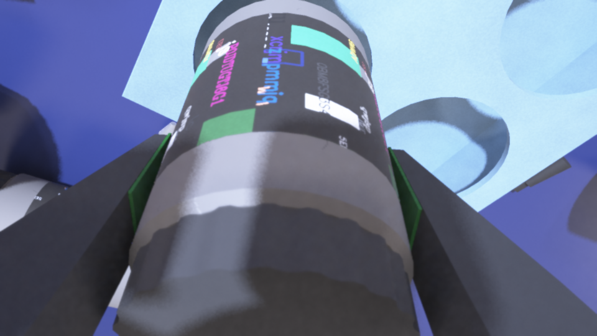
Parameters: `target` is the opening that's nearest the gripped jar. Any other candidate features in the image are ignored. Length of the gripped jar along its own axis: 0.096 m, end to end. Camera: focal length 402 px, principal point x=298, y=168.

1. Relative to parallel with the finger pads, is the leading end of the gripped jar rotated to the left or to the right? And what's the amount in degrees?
0 deg
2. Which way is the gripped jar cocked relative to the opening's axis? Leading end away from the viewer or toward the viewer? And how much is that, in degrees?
0 deg
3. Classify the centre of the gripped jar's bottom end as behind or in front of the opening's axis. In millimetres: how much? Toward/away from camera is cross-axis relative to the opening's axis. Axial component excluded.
1.4 mm behind
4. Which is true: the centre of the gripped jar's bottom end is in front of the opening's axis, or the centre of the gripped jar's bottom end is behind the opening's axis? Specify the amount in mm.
1.4 mm behind
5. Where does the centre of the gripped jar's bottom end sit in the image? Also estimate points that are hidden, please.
x=285, y=79
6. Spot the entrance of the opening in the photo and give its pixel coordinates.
x=282, y=73
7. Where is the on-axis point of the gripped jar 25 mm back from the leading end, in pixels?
x=282, y=122
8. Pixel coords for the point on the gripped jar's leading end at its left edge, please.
x=207, y=74
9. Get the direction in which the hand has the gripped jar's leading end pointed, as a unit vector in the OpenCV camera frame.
[0.01, -0.69, 0.72]
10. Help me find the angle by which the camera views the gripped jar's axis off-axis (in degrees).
32
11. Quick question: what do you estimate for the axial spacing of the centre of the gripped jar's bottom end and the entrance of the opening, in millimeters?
1.8
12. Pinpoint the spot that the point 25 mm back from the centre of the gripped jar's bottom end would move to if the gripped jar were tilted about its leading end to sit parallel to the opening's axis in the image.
x=282, y=122
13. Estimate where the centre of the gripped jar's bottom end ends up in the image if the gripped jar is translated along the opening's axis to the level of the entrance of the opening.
x=285, y=77
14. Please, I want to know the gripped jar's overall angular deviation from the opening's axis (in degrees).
0
